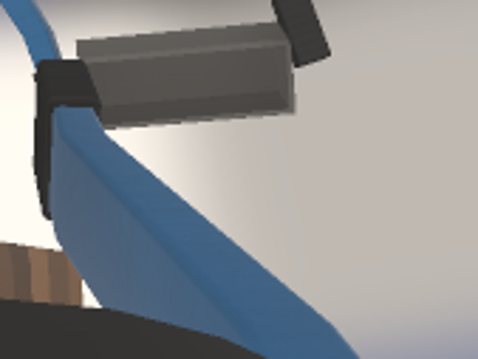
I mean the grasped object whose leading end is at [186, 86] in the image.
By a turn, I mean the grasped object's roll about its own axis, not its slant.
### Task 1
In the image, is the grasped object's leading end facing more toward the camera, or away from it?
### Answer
toward

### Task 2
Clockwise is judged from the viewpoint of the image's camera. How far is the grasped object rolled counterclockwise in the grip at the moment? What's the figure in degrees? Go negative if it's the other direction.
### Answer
-14

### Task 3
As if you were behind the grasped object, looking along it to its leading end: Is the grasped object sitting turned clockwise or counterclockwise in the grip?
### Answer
counterclockwise
